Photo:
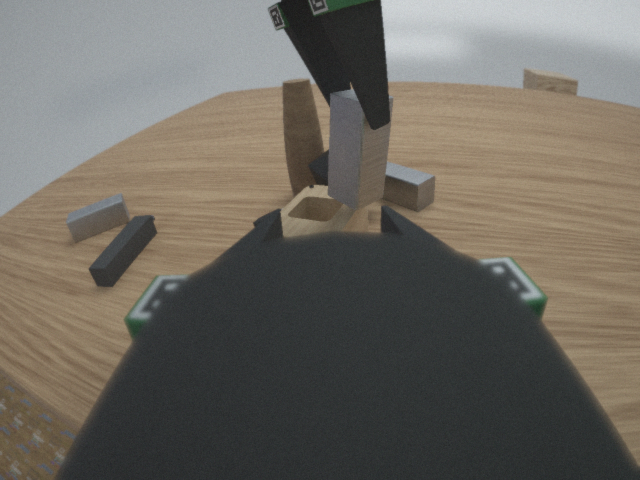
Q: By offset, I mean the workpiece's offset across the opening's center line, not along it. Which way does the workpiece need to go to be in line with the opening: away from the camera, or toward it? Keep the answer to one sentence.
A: It needs to go away from the camera.
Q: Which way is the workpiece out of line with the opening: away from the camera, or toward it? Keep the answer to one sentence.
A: It is out of line toward the camera.
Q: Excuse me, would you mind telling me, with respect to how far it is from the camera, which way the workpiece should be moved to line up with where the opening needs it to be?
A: Farther from the camera
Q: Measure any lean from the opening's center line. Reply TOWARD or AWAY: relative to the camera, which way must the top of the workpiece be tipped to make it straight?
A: AWAY
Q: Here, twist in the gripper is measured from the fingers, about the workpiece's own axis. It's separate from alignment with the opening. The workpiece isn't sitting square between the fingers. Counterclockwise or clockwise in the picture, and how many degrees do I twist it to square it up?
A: Clockwise, 14°
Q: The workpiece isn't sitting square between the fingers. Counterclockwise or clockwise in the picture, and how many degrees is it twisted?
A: Counterclockwise, 14°
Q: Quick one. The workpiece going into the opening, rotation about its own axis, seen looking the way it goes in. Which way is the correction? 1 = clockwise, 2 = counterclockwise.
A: 2
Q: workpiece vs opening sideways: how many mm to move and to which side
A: 29.6 mm, left
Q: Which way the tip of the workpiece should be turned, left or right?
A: It should be turned to the right.
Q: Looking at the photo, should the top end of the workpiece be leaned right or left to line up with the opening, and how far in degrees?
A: Left, 6°
